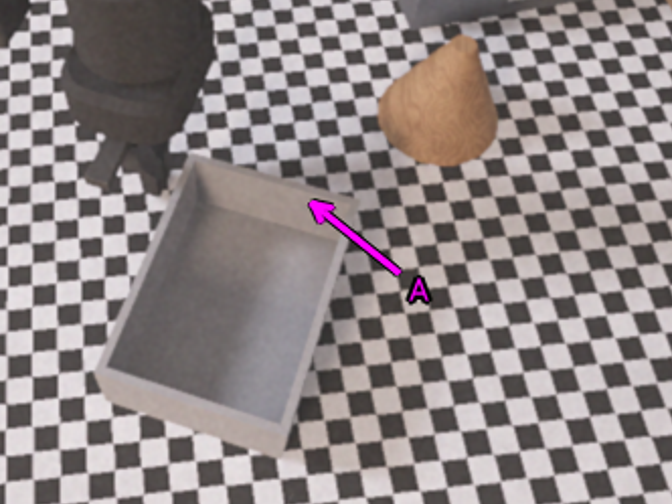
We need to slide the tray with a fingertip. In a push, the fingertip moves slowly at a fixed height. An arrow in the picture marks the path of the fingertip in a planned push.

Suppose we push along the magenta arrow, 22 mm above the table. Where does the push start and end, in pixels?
From (397, 271) to (313, 204)

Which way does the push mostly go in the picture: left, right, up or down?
left

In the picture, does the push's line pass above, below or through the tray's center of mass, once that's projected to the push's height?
Above it

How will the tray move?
It slides, and turns counterclockwise by about 20° (seen from above).
